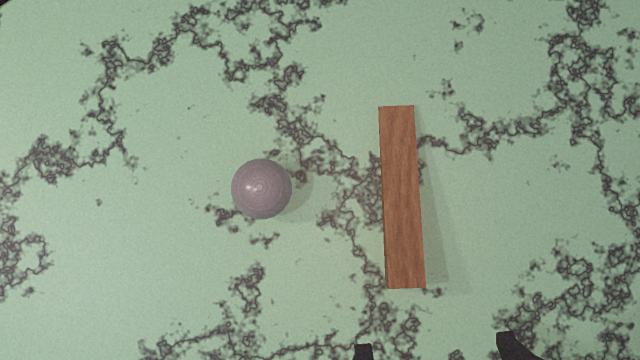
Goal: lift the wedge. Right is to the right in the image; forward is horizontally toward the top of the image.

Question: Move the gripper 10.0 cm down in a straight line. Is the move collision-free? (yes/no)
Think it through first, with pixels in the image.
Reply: Path of the gripper's tip: (433, 343) to (411, 321)
Height above the table: 11.7 cm to 1.7 cm
Nothing is in the way.
Answer: yes
